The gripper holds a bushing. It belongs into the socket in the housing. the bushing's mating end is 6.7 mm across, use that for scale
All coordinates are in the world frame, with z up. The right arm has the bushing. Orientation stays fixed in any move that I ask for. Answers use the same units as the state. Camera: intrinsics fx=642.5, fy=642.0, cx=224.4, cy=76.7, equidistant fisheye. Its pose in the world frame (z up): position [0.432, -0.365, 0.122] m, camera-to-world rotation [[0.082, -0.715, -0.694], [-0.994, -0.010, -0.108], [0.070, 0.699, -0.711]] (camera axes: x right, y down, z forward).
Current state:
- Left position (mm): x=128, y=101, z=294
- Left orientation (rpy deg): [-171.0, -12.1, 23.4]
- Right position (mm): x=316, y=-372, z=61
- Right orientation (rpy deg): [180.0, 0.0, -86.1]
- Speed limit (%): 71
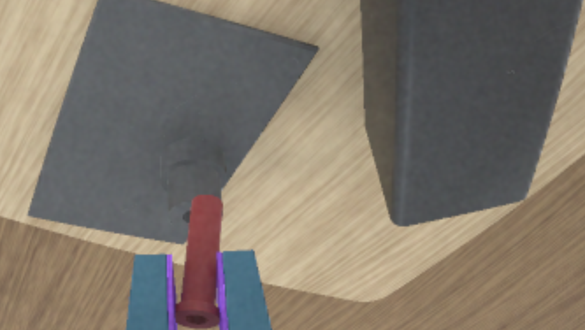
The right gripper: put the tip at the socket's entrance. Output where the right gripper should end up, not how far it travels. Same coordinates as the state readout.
x=285, y=-372, z=44

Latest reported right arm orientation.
[180.0, 0.0, -86.1]

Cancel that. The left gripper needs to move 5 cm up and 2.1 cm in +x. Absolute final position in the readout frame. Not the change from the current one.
x=149, y=101, z=344
